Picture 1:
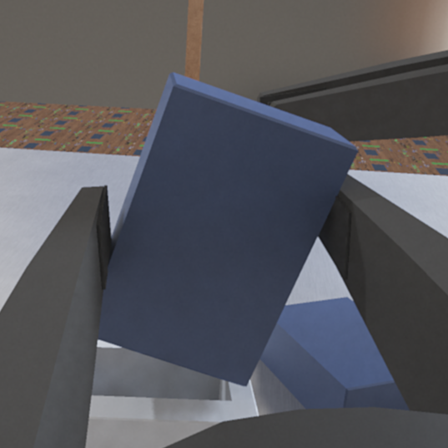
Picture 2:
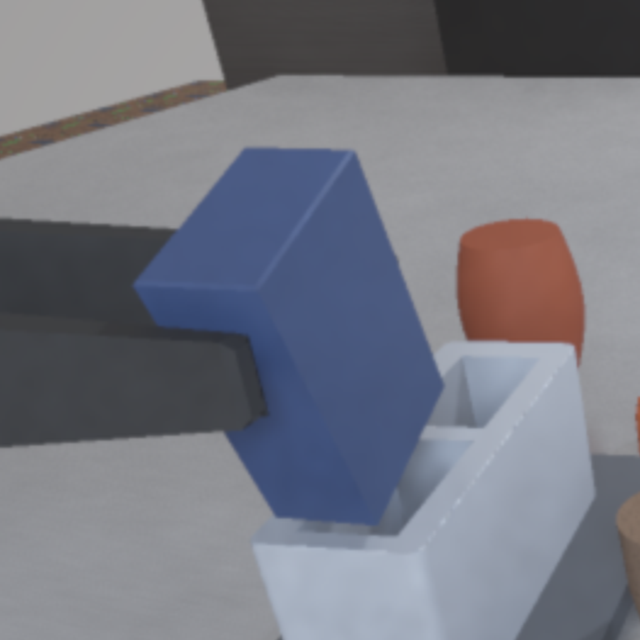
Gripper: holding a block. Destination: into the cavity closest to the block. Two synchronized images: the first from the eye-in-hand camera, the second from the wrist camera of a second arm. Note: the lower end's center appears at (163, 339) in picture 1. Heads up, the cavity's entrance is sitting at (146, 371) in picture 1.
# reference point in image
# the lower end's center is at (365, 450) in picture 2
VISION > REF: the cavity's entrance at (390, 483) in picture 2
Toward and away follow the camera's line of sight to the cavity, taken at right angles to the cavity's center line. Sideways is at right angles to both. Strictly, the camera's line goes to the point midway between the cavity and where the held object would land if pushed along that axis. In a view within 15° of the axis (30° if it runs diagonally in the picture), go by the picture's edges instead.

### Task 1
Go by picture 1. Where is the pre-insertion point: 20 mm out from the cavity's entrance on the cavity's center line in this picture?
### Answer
(148, 311)

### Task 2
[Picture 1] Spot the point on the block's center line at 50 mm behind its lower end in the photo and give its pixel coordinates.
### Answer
(230, 178)

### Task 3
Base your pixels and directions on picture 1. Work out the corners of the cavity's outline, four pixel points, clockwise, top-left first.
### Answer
(72, 346), (222, 351), (232, 401), (62, 394)

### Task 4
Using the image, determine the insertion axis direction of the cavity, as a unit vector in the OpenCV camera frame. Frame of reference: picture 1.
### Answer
[-0.01, 0.92, 0.38]

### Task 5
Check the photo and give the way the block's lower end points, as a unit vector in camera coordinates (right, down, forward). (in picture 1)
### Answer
[-0.32, 0.88, 0.34]

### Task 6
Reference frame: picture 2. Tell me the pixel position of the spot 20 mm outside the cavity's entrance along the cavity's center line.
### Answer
(372, 412)

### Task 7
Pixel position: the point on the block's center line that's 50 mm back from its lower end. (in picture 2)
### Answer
(286, 288)

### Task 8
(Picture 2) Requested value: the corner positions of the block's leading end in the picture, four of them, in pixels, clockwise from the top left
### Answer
(354, 384), (442, 389), (377, 525), (280, 517)

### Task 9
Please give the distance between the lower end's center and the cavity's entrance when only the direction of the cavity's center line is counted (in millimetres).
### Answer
11.9 mm

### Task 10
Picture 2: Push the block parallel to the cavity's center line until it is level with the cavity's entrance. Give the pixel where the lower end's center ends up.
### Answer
(376, 492)

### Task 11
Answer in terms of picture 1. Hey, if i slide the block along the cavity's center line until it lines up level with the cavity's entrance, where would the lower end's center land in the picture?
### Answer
(162, 375)

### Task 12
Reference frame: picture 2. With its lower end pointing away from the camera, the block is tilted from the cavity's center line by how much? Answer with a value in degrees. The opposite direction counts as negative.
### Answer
16

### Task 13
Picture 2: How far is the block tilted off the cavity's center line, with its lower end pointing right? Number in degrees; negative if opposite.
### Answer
8

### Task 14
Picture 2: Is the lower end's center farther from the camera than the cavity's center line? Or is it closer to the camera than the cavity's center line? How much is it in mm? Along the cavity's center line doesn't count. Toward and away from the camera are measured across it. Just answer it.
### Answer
Closer, 2.9 mm

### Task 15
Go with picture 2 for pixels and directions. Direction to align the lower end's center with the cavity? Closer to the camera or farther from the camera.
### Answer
Farther
